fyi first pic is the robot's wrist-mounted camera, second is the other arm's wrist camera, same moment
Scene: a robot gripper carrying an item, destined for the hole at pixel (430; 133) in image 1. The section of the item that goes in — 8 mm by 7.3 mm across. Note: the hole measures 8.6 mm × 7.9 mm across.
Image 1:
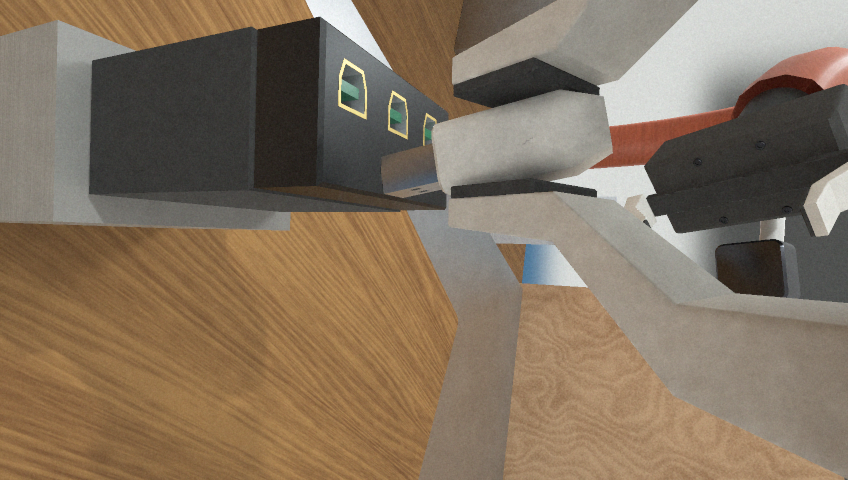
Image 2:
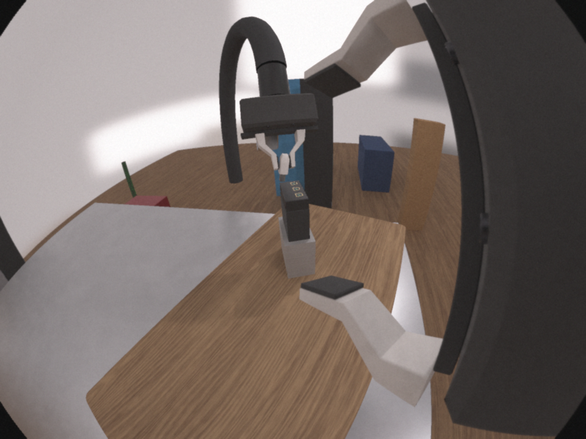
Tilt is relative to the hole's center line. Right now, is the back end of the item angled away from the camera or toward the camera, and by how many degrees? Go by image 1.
Away from the camera, 2.5 degrees

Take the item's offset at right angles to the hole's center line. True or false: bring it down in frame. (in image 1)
False

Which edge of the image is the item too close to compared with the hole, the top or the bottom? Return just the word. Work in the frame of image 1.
bottom

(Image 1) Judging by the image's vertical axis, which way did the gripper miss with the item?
Down

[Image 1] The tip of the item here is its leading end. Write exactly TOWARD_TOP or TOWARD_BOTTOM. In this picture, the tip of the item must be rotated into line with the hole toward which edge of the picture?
TOWARD_TOP

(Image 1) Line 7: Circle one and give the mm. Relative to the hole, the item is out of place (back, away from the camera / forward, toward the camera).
Forward, toward the camera, 40 mm

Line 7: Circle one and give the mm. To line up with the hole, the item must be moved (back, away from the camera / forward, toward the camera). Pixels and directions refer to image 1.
Back, away from the camera, 40 mm

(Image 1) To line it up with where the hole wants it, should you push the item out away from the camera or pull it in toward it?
Push out
